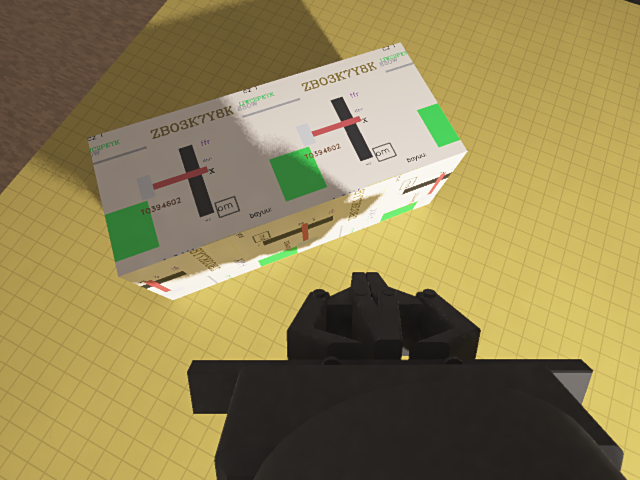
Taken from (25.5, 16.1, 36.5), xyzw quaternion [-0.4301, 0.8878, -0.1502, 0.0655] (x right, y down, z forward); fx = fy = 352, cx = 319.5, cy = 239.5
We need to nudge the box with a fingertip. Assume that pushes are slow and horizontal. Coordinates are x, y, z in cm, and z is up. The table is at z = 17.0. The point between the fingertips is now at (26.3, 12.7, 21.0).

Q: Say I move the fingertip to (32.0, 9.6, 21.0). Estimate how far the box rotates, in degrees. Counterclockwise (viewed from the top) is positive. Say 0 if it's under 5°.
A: 20

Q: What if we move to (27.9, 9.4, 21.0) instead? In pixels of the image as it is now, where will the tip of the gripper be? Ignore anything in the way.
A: (395, 226)

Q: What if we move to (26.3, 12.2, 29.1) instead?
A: (428, 216)

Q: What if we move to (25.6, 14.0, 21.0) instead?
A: (351, 325)
